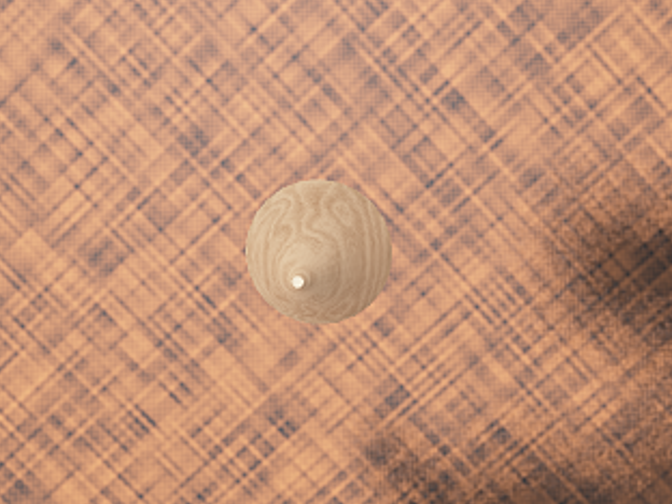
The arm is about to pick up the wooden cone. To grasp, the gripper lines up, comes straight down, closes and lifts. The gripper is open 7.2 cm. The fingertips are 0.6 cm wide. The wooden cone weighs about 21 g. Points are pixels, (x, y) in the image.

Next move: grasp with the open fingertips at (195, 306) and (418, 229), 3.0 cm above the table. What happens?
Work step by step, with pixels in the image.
Way in: clear.
The fingers overlap it by 2.0 cm from their tips.
Width at the pads: 2.0 cm
Once gripped, the pads press on it about 25° from head-on.
Weight: about 21 g
Center of mass: (314, 259), 0.0 cm horizontally from the middle of where it's gripped
The pads can hold that.
Answer: It's held firmly, and lifts cleanly.
